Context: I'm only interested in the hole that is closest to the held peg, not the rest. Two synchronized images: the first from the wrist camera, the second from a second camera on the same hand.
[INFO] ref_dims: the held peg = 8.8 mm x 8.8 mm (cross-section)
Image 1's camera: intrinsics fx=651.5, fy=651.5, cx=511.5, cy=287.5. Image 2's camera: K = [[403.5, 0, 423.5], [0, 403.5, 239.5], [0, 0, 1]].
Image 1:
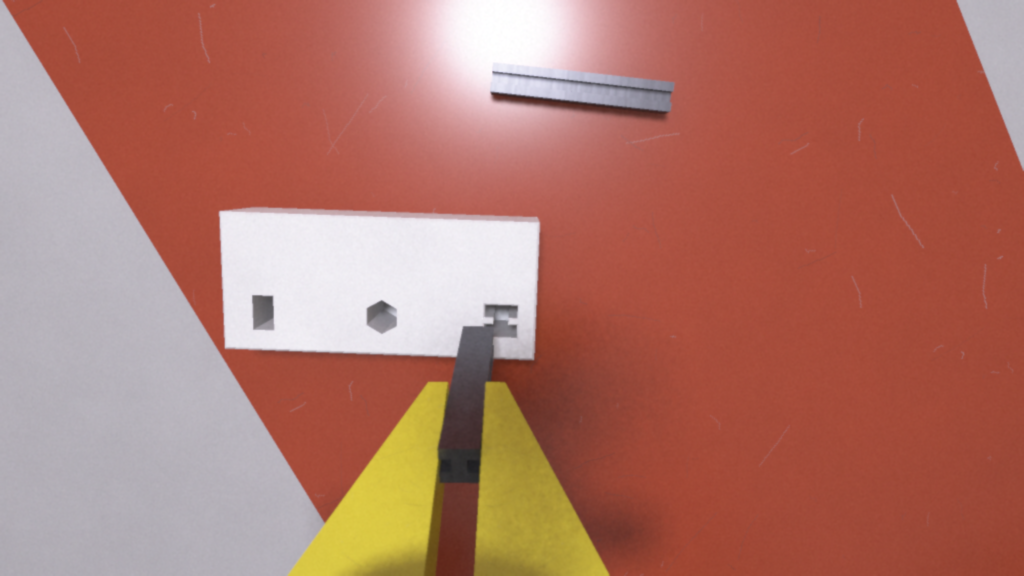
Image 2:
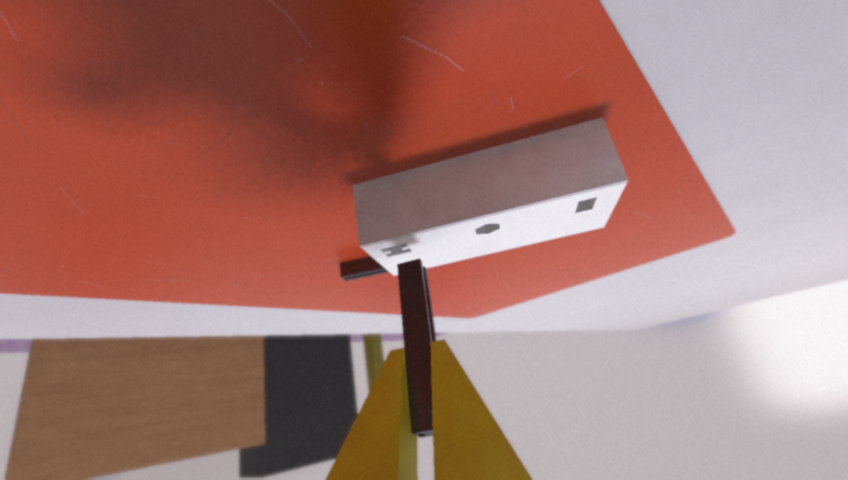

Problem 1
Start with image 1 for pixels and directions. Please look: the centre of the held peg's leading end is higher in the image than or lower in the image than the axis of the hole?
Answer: Lower

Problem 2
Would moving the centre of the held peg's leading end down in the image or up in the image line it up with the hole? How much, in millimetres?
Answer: Up, 3 mm

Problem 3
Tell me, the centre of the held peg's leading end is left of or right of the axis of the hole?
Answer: Left

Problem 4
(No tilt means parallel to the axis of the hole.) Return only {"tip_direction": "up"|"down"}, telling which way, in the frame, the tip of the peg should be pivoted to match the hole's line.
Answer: {"tip_direction": "down"}

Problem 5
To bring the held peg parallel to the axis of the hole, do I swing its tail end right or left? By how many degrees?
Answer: Right, 1 degree

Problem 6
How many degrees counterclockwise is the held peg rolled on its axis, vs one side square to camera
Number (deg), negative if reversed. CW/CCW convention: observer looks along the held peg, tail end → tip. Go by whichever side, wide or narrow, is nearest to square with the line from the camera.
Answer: 9
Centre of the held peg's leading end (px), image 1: [478, 339]
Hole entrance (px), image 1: [500, 321]
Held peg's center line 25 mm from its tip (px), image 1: [471, 385]
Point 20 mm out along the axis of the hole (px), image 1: [498, 337]
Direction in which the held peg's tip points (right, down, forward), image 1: [0.02, -0.40, 0.92]
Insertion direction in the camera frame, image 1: [0.01, -0.17, 0.99]
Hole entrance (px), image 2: [396, 251]
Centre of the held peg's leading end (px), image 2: [412, 266]
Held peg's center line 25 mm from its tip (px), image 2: [419, 330]
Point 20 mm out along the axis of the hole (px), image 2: [403, 301]
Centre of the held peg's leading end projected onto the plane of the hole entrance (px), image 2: [408, 244]
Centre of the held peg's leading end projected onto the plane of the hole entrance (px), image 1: [480, 332]
